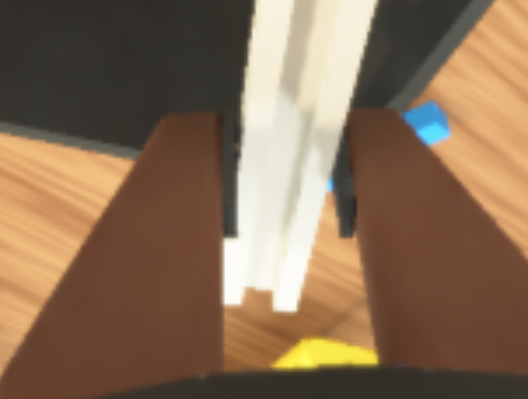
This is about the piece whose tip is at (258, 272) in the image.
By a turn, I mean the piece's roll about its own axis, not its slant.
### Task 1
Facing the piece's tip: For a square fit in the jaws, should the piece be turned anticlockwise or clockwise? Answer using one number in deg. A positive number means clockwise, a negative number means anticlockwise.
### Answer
5

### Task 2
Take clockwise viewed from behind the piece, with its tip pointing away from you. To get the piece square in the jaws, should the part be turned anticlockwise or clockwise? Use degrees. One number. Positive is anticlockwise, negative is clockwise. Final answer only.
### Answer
5
